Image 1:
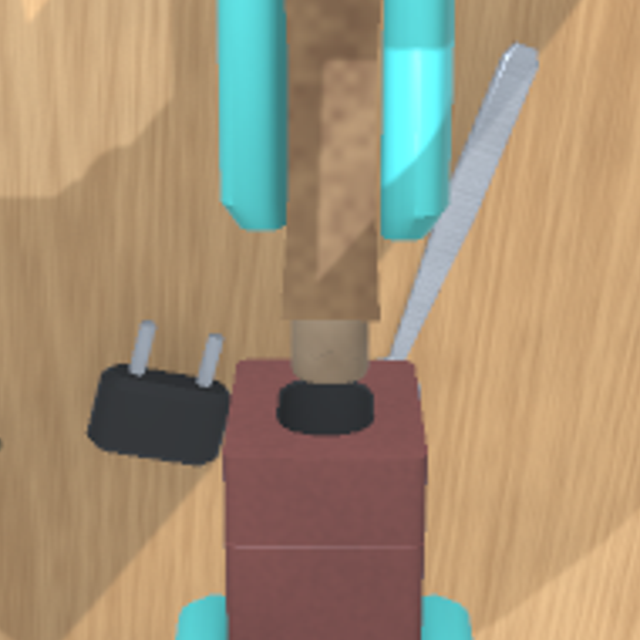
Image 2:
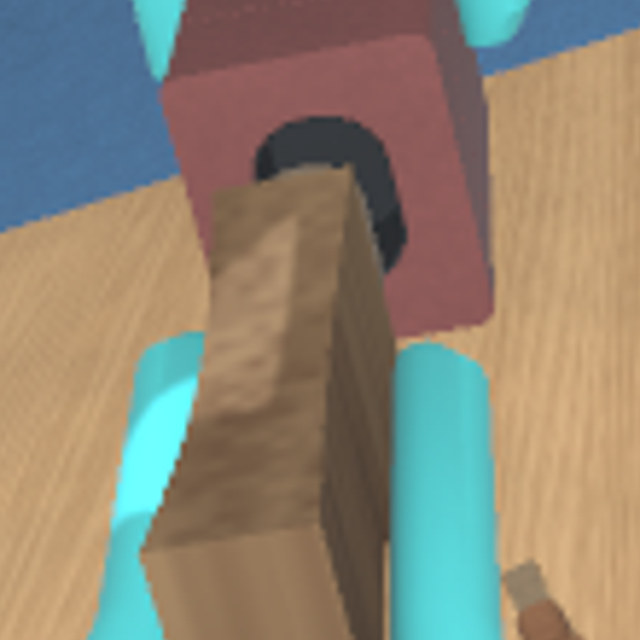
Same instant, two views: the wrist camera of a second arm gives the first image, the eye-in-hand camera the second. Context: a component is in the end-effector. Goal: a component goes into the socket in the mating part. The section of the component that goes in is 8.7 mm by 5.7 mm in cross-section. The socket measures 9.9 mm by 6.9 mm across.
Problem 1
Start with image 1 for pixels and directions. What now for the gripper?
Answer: It's lined up and straight, so push it straight in.

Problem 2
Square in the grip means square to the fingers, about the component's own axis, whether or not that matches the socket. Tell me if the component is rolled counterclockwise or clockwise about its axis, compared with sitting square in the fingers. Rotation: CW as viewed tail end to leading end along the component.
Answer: Counterclockwise
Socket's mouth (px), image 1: (325,405)
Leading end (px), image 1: (329,361)
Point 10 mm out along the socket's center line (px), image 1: (326,280)
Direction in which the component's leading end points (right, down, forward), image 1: [-0.01, 0.93, 0.36]
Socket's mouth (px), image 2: (329,204)
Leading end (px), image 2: (319,238)
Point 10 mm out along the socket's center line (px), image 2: (319,305)
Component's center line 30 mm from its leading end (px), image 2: (278,626)
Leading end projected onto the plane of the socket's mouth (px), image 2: (323,202)
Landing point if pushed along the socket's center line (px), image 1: (329,406)
